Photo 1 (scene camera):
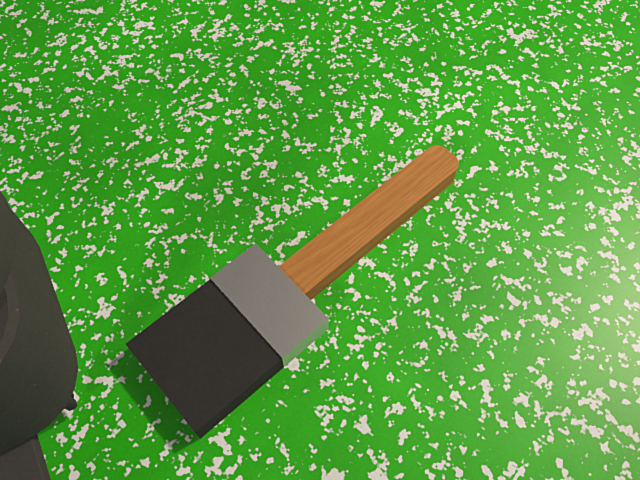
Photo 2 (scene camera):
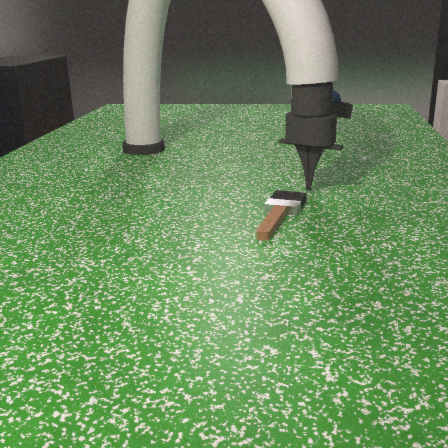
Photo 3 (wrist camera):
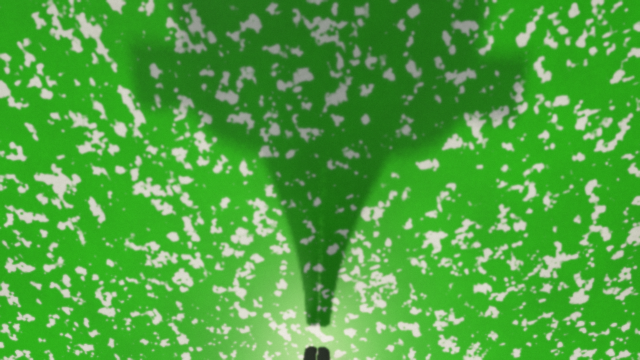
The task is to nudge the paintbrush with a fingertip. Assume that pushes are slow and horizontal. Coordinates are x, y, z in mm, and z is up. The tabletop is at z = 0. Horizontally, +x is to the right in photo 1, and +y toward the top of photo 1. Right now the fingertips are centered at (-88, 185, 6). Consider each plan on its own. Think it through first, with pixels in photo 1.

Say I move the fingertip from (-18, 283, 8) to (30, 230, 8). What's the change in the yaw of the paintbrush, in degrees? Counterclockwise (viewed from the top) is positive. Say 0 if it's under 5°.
Center of mass: (288, 288)
Path: (253, 197) to (354, 297)
Looking along the push, its line passes 19 mm left of the center of mass.
Pushing on the left turns it clockwise.
Answer: -27

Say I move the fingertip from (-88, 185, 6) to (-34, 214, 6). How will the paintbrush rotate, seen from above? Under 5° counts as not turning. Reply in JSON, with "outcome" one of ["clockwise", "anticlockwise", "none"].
Center of mass: (288, 288)
Path: (70, 400) to (208, 334)
Looking along the push, its line passes 4 mm right of the center of mass.
That leaves almost no lever to turn it.
Answer: {"outcome": "none"}

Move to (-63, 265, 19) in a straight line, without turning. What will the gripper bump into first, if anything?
Path of the gripper's tip: (70, 400) to (150, 219)
Height above the table: 6 mm to 19 mm
Nothing is in the way.
Answer: Nothing
